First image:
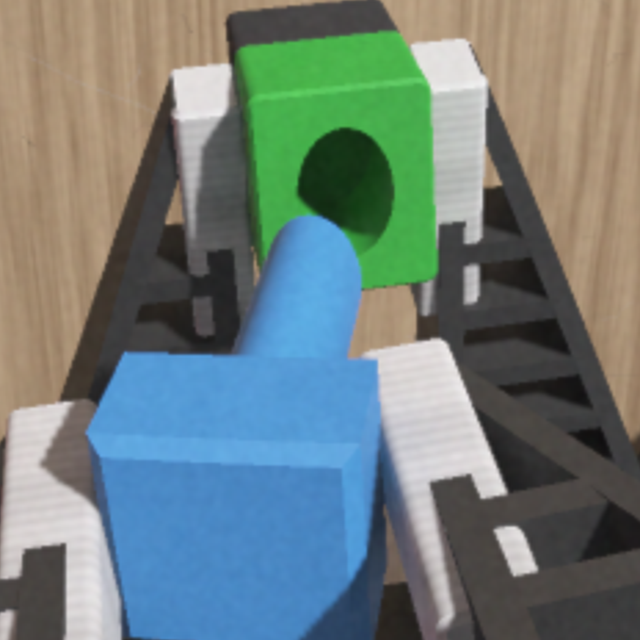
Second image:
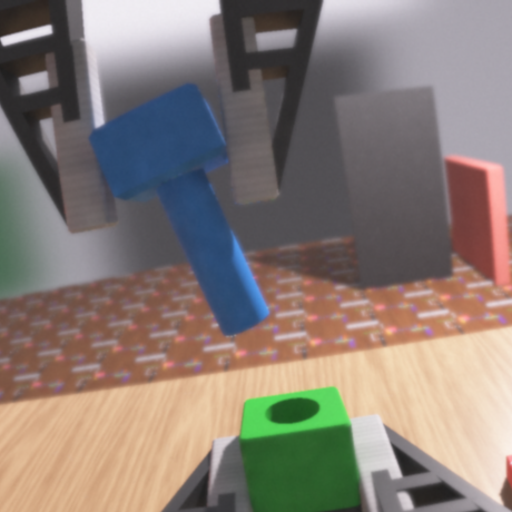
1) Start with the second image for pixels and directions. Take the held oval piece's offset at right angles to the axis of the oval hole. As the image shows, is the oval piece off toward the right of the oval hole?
No
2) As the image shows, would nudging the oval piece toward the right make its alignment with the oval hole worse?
No
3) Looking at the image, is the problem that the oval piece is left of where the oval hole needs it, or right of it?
It's left of it.
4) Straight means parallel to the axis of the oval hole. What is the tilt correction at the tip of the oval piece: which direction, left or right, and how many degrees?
Left, 16°
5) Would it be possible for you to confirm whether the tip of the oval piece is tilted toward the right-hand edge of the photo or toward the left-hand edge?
It is tilted toward the right-hand edge.
